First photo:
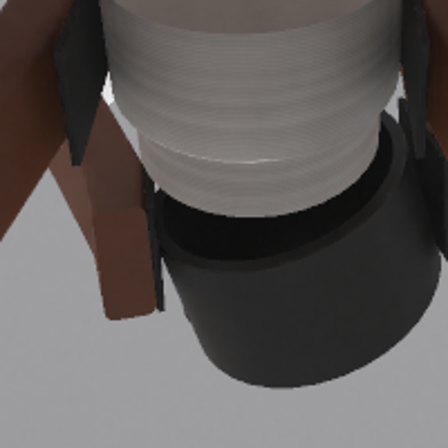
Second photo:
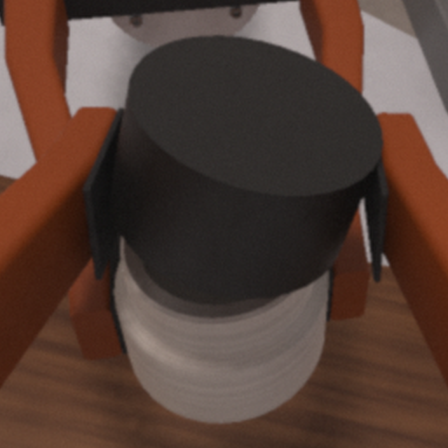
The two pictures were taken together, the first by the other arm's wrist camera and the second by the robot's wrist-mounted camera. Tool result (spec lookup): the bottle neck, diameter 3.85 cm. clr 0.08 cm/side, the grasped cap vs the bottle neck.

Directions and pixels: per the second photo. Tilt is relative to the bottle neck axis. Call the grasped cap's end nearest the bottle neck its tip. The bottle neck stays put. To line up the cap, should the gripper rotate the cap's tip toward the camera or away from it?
Rotate the tip 7° away from the camera.

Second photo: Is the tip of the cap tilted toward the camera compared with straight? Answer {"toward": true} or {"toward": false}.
{"toward": true}

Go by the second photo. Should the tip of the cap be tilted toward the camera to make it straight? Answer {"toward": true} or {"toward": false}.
{"toward": false}

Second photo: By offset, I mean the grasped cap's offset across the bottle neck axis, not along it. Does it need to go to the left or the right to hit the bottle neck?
left

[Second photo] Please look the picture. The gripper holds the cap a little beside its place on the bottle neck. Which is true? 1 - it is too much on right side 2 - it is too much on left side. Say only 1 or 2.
1

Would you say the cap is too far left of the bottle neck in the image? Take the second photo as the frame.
No

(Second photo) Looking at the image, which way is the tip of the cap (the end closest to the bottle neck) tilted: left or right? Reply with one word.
left

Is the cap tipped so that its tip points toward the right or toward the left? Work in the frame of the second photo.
Its tip points toward the left.
